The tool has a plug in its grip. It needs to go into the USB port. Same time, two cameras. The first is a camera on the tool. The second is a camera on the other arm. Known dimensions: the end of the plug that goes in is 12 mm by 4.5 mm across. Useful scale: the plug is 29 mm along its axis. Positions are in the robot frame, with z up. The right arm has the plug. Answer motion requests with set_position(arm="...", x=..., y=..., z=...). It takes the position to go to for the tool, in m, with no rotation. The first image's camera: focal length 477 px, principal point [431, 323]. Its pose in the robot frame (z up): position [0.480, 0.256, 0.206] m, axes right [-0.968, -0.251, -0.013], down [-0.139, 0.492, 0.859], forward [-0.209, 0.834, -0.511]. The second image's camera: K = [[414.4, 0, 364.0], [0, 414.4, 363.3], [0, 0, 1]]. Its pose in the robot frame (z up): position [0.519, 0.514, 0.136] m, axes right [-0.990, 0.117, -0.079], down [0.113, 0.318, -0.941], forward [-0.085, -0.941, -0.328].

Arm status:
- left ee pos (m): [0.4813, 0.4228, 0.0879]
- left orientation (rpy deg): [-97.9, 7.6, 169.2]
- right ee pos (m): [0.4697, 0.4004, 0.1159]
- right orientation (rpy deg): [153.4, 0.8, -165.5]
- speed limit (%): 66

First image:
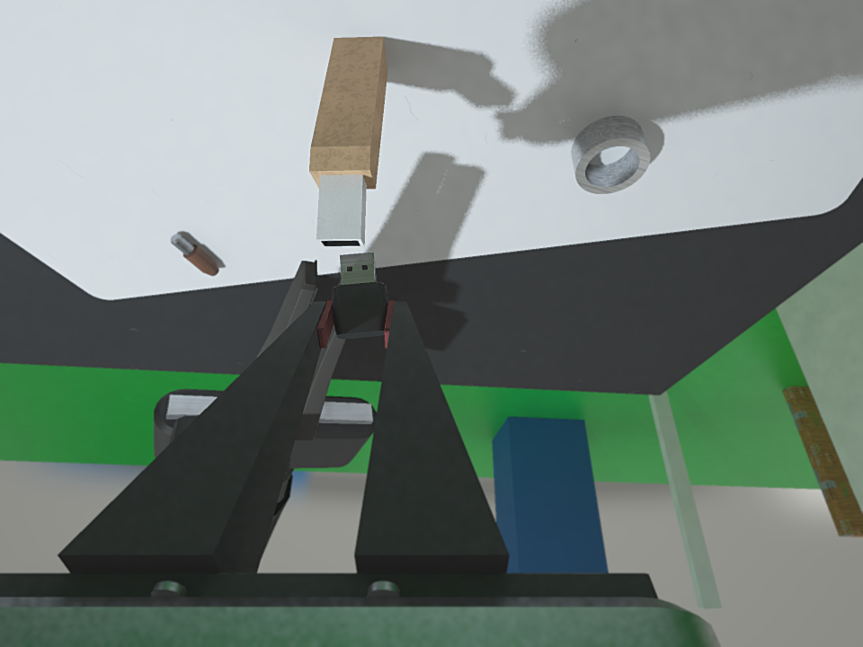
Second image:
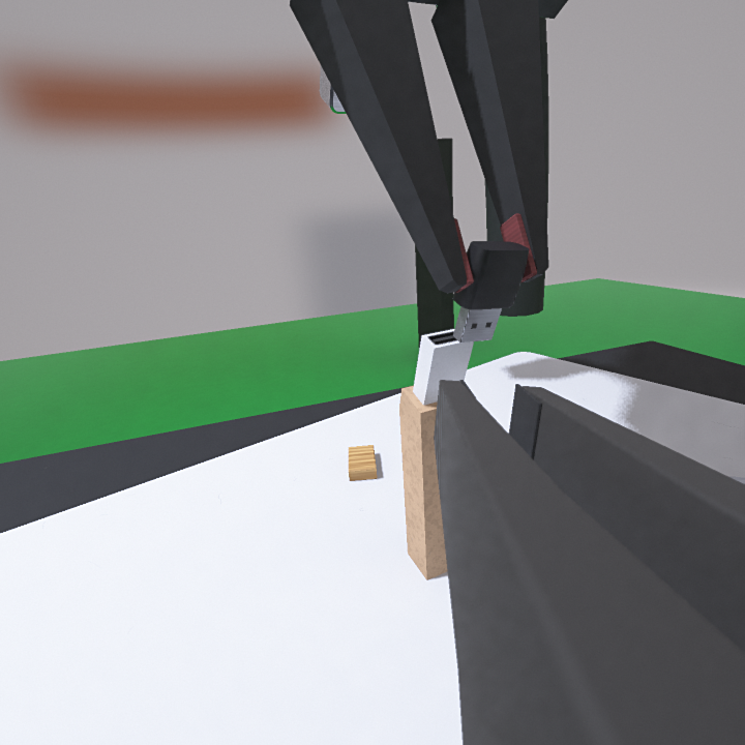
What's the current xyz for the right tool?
[0.4697, 0.4004, 0.1159]
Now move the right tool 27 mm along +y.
set_position(arm="right", x=0.4697, y=0.4274, z=0.1159)
